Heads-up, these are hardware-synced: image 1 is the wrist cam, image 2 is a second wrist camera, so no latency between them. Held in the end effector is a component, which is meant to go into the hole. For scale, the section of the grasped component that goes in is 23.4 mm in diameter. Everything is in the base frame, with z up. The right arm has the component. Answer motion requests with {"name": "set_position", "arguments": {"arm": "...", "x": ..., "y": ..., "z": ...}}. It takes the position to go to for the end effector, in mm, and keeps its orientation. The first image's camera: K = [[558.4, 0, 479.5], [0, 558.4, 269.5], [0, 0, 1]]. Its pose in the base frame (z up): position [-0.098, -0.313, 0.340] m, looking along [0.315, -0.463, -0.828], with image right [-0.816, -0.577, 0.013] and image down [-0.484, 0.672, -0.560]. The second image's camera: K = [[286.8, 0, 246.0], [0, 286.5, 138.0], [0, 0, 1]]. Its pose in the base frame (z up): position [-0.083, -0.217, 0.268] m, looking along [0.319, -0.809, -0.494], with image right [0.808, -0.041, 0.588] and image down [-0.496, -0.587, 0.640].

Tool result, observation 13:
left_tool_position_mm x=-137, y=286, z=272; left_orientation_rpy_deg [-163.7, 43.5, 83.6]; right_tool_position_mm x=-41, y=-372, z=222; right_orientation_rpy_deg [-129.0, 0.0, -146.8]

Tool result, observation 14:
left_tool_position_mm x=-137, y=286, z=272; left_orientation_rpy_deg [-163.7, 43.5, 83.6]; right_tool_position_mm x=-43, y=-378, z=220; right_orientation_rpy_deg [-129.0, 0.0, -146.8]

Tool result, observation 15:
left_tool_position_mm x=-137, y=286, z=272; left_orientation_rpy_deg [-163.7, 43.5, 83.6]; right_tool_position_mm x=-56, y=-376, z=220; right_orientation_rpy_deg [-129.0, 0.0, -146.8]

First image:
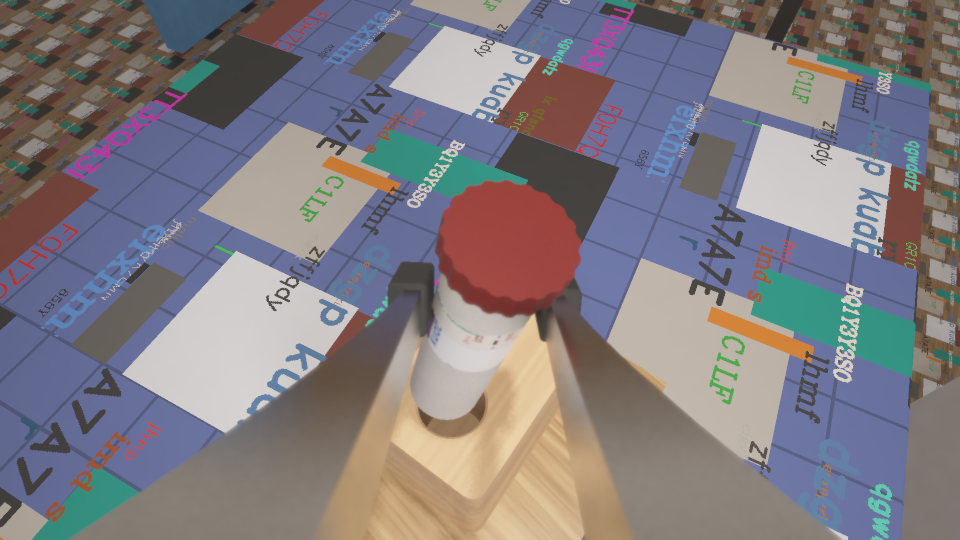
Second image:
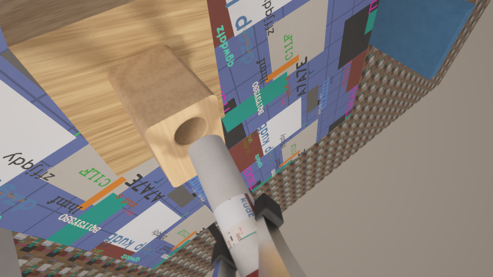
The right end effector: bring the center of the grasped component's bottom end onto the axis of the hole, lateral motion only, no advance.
{"name": "set_position", "arguments": {"arm": "right", "x": -57, "y": -377, "z": 220}}

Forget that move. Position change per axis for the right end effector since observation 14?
x=-13, y=2, z=0

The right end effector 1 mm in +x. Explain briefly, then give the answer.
Now at x=-56, y=-376, z=220
Move by x=1, y=0, z=0
x: -56 + 1 = -55
y: -376 + 0 = -376
z: 220 + 0 = 220
Answer: {"name": "set_position", "arguments": {"arm": "right", "x": -55, "y": -376, "z": 220}}
